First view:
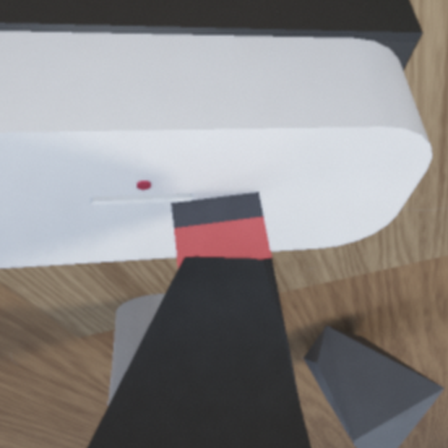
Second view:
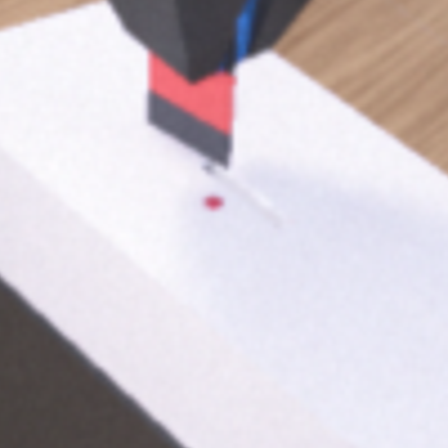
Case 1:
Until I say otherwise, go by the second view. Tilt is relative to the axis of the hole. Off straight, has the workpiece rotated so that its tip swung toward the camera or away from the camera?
Toward the camera
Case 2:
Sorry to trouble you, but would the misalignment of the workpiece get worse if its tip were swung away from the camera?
No
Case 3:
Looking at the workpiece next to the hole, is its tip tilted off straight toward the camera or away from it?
Its tip is tilted off toward the camera.
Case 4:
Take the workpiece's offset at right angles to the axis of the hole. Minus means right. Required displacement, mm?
-6 mm
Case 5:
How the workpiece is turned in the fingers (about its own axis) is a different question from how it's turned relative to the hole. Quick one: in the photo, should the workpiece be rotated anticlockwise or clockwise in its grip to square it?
It should be rotated anticlockwise in its grip.
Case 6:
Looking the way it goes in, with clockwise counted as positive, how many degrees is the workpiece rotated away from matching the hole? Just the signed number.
-6
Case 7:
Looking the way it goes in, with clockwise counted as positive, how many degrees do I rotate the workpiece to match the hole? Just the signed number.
+6
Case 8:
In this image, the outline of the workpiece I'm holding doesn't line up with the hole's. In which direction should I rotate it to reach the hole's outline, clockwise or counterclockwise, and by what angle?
Clockwise, 6°.
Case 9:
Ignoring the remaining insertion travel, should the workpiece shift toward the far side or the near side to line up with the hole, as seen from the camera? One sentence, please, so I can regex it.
It should shift toward the near side.
